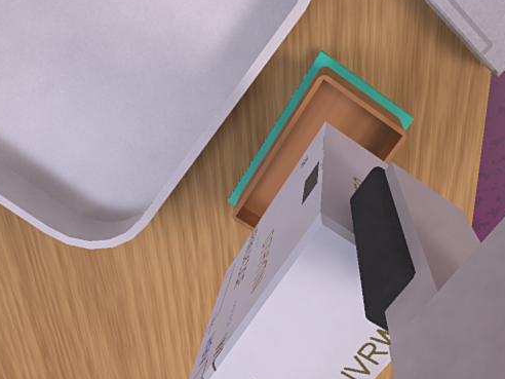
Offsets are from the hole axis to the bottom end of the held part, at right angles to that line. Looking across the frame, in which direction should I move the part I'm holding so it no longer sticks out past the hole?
To the left.
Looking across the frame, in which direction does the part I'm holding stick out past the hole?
To the right.
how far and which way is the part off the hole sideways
0.6 mm right
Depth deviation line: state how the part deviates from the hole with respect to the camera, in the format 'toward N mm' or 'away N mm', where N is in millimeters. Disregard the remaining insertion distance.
away 1.1 mm
